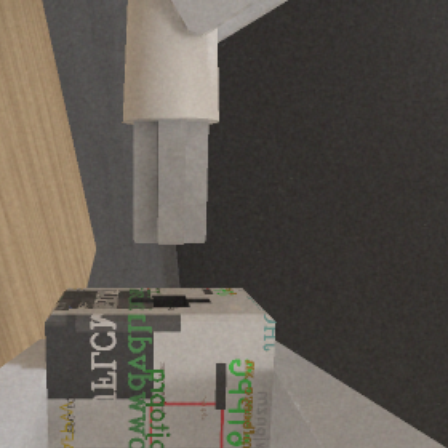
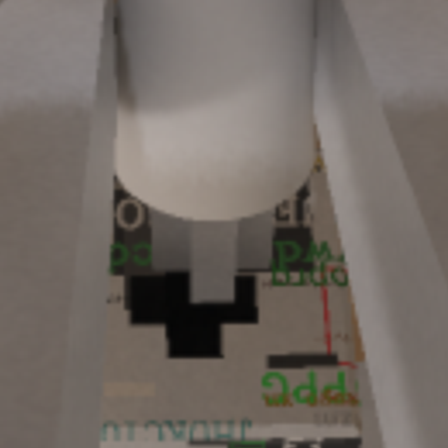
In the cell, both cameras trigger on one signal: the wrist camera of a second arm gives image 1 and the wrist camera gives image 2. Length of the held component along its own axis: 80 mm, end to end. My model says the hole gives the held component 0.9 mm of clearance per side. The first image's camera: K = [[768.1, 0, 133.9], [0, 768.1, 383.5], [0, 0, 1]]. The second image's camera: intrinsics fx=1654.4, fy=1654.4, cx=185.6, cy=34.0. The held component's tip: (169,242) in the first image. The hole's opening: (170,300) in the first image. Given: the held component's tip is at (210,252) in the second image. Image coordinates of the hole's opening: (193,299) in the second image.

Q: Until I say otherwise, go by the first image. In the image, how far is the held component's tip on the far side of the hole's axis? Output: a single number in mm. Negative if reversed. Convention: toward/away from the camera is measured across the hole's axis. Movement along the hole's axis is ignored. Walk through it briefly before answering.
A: The first image: tip at (169,242), hole at (170,300)
The second image: tip at (210,252), hole at (193,299)
Let g be the gap along the axis, d the offset away from the first image's camera, and s the offset to the right in the first image
s ≈ -0.3 mm
In the first image it looks 10.3 mm out along the axis: 0.99 g + 0.15 d = 10.3
In the second image it looks 1.9 mm across the axis (right is positive): 1.0 d - 0.02 s = 1.9
Solving: g = 10.1 mm, d = 1.9 mm
Answer: +1.9
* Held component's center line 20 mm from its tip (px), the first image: (170,123)
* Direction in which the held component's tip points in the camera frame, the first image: [0.00, 0.97, 0.26]
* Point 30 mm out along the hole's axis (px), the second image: (193,153)
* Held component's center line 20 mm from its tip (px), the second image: (212,150)
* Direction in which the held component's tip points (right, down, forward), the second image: [0.00, 0.61, 0.80]
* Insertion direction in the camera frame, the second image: [0.00, 0.61, 0.80]
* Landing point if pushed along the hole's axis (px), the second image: (210,297)
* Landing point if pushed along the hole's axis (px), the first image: (168,299)
